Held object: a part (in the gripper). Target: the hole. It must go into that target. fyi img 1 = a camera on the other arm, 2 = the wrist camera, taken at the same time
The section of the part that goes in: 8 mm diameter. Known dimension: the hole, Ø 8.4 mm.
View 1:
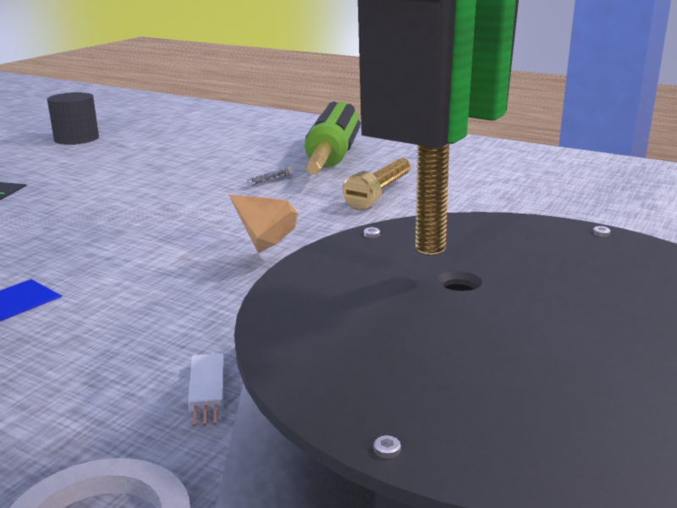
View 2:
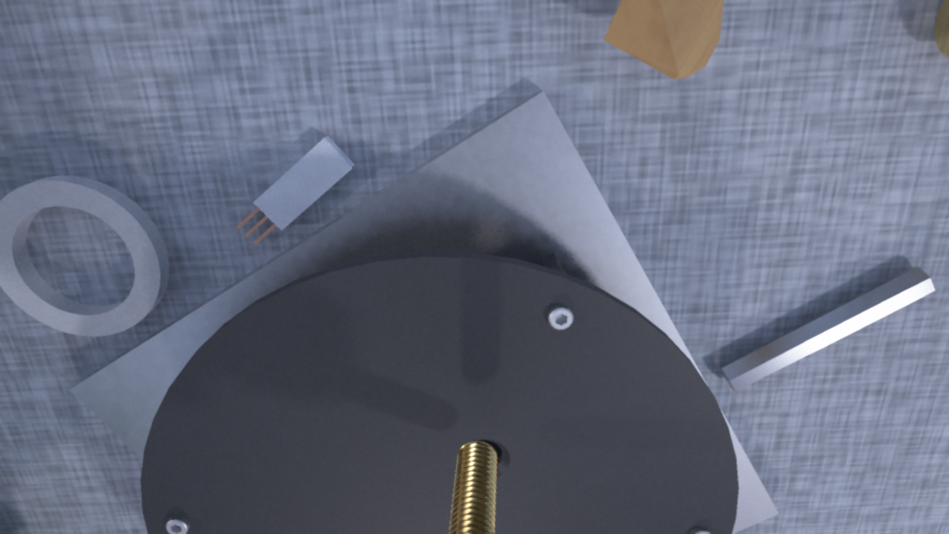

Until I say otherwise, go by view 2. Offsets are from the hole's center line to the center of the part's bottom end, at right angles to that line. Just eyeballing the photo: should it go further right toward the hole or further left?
It should go further right.

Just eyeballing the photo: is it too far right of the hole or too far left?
It's too far left.

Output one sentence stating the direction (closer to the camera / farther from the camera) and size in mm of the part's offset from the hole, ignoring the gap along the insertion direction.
The part is 8.0 mm closer to the camera.

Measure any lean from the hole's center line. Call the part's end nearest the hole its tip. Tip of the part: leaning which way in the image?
Right

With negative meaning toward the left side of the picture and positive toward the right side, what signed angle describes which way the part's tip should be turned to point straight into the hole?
-4°
